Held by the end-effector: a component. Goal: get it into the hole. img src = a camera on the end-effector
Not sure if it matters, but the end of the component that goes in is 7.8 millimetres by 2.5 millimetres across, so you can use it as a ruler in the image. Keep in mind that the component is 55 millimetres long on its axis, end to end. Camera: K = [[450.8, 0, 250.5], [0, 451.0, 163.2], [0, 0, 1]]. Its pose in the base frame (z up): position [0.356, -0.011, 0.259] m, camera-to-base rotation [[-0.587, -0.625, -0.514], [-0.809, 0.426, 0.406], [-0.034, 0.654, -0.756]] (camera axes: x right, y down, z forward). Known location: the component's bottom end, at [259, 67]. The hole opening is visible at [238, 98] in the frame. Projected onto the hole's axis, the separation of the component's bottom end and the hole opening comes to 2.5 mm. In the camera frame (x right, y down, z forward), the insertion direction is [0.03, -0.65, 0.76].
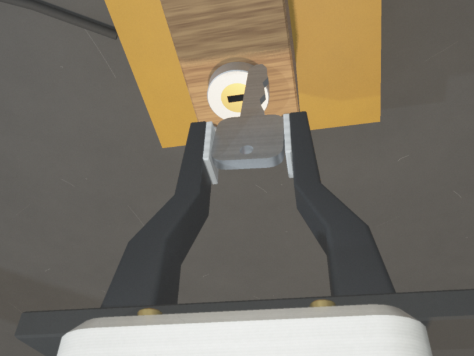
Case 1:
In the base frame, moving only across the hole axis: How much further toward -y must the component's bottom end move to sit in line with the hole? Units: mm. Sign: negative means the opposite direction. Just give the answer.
-16.0
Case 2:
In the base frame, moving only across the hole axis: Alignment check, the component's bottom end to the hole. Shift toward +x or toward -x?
-x
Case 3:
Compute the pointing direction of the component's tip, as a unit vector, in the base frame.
[-0.02, -0.05, -1.00]
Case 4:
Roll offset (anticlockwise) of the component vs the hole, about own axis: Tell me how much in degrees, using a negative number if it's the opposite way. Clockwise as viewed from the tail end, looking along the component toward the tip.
-2
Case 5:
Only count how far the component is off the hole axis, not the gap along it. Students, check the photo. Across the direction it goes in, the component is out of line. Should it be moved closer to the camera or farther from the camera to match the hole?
Farther
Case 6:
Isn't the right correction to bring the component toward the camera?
No
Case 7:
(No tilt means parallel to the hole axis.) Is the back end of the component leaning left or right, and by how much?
Left, 3°
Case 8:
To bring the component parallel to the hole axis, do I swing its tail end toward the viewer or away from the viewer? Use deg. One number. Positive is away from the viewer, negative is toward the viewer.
-1
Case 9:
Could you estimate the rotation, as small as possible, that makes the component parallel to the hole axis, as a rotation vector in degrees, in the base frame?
[3, -1, 0]
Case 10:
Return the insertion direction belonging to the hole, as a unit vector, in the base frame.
[0.00, 0.00, -1.00]
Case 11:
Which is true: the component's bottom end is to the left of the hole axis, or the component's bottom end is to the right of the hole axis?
right
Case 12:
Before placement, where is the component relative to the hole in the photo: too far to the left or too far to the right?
It's too far to the right.
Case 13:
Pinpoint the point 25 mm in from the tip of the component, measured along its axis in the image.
[254, 104]
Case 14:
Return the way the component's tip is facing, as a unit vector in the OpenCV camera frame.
[0.09, -0.66, 0.75]
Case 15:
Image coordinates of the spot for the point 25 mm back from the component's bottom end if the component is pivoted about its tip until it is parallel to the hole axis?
[258, 104]
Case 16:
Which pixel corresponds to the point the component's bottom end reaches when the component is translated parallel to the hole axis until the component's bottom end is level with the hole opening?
[260, 64]
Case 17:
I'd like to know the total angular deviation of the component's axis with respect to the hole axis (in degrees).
3
